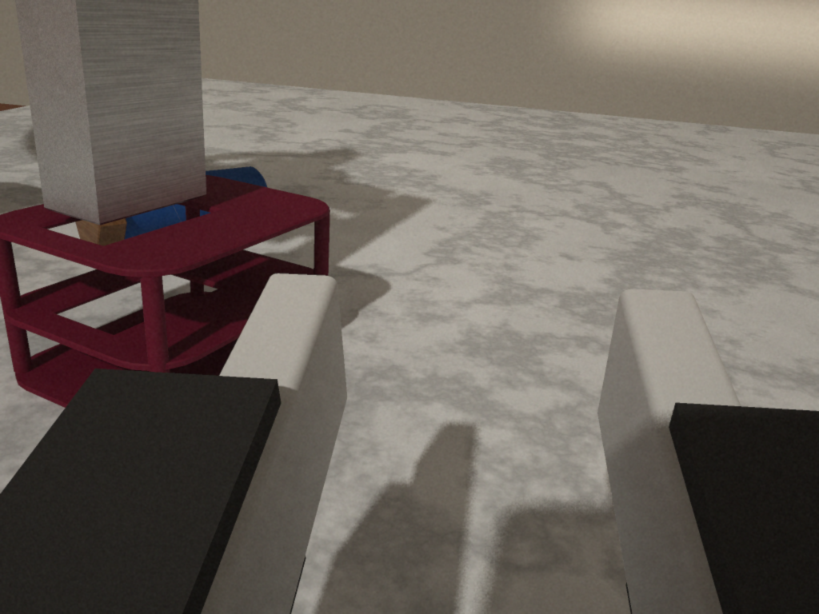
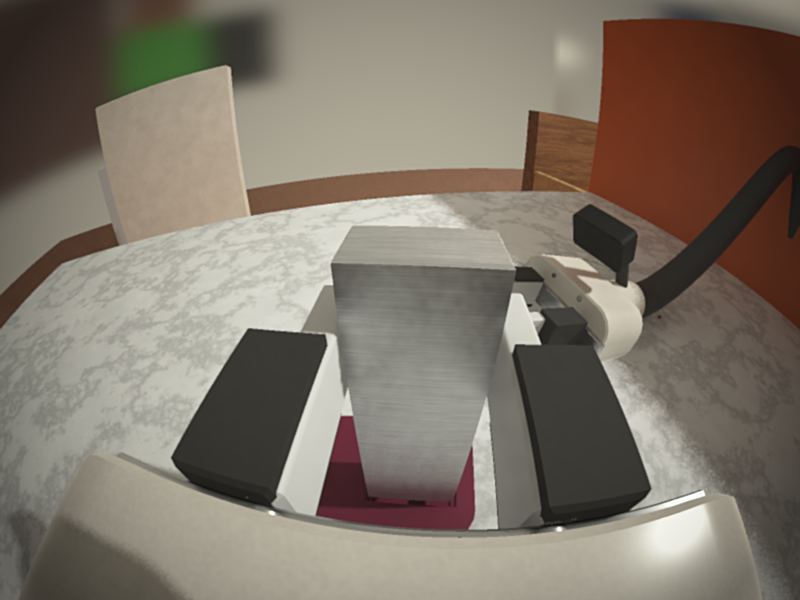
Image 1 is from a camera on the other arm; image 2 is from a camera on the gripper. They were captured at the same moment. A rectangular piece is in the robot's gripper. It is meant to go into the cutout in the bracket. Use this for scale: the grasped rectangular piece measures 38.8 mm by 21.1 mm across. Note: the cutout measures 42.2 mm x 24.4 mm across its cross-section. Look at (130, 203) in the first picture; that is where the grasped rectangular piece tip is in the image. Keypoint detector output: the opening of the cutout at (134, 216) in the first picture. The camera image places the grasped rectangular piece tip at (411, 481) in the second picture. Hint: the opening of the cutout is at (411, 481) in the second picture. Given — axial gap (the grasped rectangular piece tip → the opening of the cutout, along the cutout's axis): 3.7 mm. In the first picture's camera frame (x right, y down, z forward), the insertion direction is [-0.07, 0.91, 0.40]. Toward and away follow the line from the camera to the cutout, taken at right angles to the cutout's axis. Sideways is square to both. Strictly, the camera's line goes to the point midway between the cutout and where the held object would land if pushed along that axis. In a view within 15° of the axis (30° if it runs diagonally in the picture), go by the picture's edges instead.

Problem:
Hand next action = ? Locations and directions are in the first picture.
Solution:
It's lined up and straight, so guide it straight in.
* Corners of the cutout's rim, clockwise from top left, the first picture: (39, 225), (159, 194), (218, 209), (104, 244)
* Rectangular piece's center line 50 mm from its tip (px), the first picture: (113, 13)
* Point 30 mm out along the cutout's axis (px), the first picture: (124, 109)
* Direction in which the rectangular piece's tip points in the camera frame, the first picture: [-0.08, 0.91, 0.41]
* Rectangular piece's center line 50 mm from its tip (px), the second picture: (415, 424)
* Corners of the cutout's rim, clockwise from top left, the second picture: (372, 457), (454, 462), (454, 505), (365, 500)
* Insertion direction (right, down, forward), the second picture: [0.02, 0.83, 0.56]
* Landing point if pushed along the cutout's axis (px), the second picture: (411, 484)
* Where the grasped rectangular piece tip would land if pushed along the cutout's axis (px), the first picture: (131, 215)
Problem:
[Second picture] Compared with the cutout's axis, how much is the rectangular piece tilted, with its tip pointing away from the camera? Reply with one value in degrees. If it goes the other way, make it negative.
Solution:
-1
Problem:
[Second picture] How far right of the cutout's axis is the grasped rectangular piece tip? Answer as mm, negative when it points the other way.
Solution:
-0.1
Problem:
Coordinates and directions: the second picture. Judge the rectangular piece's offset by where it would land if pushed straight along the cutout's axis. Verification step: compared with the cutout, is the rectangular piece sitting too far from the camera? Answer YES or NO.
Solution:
NO
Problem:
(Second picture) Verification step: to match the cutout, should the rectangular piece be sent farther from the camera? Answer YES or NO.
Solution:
YES
